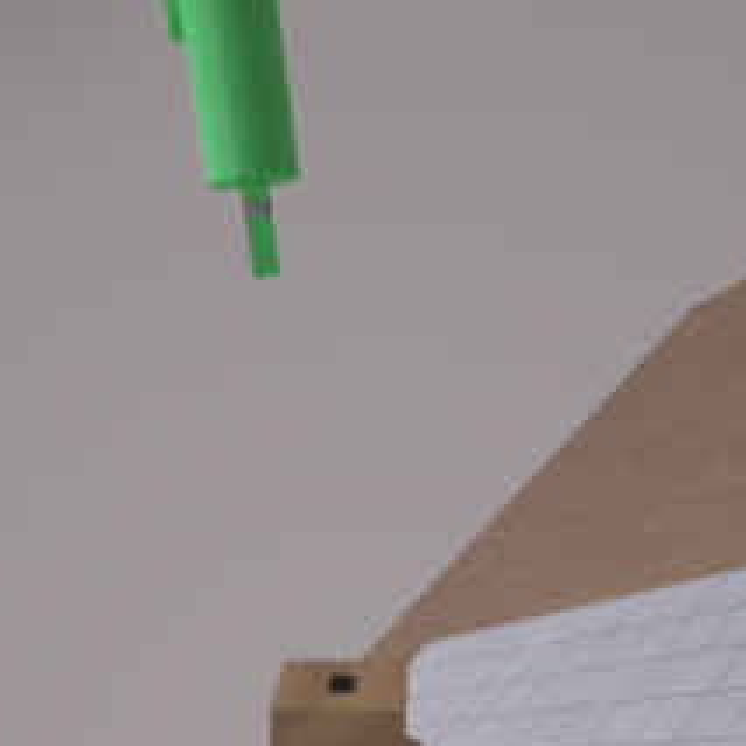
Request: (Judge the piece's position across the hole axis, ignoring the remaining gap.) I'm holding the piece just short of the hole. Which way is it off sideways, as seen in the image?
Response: Left.
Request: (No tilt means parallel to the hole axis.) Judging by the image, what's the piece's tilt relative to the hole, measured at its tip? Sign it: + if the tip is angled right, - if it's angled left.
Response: 7°
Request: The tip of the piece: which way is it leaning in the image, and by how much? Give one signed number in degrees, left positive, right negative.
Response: -7°
